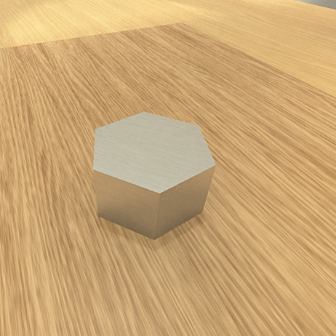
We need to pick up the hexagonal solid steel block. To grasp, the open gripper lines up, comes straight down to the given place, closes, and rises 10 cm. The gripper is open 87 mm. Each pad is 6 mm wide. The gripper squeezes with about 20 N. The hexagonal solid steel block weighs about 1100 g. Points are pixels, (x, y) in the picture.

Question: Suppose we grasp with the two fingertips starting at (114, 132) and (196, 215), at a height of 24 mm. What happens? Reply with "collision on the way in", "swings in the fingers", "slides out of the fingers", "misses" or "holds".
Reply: holds
